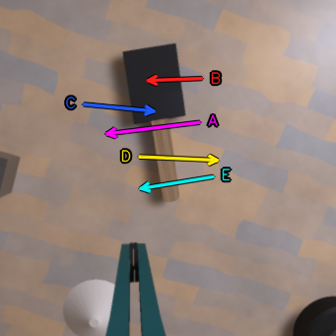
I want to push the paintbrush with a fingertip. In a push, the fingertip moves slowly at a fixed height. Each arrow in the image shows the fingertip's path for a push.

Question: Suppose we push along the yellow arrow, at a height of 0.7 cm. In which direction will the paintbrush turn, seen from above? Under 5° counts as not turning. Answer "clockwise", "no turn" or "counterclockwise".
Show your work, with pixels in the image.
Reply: The push goes from [139, 156] to [217, 160].
In the image, it goes mostly right.
The center of mass is at [158, 112].
The push's line passes below the center of mass.
Pushing right, below the center of mass, turns it counterclockwise.
Answer: counterclockwise
